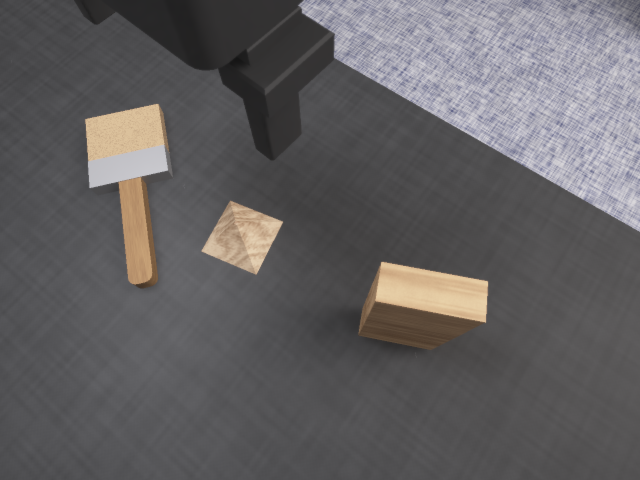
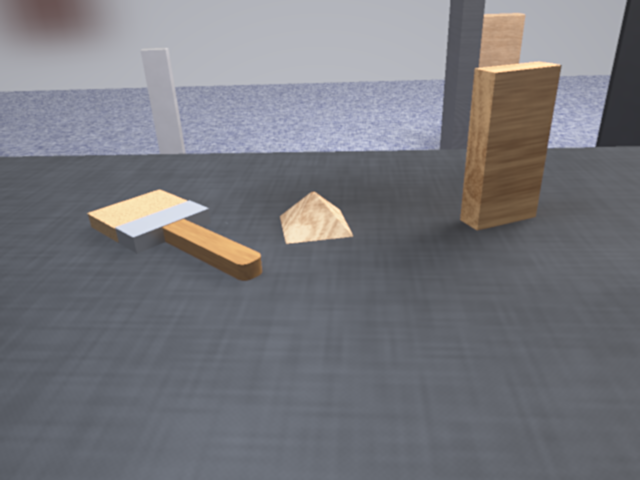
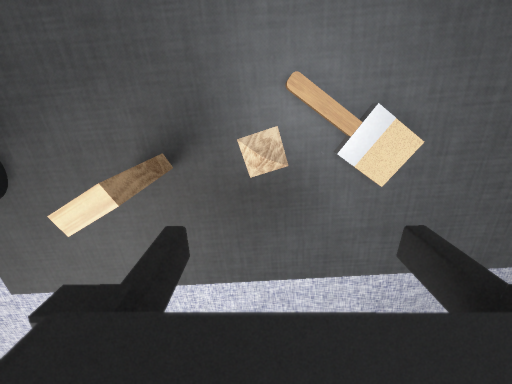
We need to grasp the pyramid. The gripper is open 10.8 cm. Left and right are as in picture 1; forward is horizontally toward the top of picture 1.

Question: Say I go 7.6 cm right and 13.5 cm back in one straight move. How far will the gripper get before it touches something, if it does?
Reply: All the way
